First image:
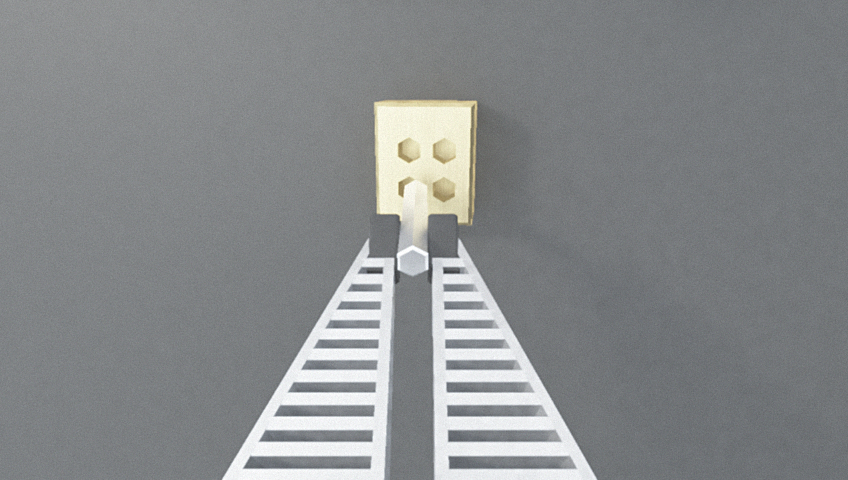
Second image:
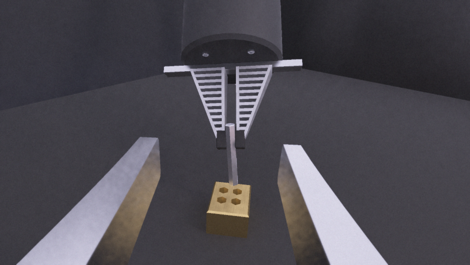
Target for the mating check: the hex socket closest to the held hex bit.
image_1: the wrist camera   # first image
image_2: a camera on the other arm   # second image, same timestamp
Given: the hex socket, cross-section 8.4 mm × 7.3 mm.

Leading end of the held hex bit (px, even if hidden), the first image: [416, 191]
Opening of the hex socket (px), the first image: [409, 188]
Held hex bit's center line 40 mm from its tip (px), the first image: [413, 245]
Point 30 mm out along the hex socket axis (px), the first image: [392, 210]
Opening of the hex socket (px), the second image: [237, 191]
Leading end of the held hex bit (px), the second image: [233, 184]
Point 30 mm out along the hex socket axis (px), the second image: [239, 159]
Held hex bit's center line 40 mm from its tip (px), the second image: [230, 136]
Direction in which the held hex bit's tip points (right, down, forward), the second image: [0.06, 0.95, 0.30]
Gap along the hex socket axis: 7.6 mm
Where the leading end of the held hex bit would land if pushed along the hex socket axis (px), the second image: [233, 191]
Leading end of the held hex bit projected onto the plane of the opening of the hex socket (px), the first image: [419, 186]

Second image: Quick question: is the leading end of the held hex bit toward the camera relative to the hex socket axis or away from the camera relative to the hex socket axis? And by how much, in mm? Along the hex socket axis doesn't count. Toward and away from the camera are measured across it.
Toward, 0.6 mm

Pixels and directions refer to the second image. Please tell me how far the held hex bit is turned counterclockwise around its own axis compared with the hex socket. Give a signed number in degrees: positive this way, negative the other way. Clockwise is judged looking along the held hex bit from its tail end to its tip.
0

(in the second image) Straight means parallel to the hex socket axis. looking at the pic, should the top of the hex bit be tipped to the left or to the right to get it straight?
right

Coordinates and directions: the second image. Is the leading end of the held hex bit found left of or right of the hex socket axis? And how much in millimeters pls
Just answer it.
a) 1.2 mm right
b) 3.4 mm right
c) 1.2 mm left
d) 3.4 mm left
d

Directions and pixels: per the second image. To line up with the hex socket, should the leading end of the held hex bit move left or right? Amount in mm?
Right, 3.4 mm

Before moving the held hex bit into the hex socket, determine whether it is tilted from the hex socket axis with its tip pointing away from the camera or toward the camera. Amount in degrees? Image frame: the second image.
Toward, 8 deg

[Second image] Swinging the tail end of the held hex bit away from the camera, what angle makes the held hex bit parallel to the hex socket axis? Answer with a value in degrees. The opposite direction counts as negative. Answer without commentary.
-8

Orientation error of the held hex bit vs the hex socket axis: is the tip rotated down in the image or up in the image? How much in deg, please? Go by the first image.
Up, 7 deg

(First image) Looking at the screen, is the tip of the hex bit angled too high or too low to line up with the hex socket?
Too high
